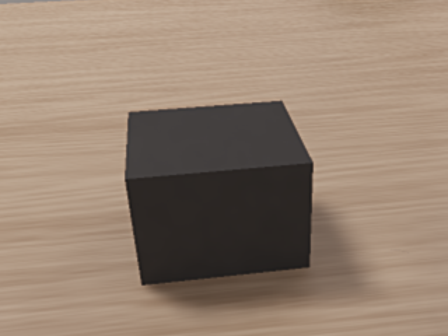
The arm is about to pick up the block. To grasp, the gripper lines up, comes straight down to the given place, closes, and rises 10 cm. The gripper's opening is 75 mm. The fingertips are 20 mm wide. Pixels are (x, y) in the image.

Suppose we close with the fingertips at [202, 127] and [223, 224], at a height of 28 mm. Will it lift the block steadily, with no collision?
Yes
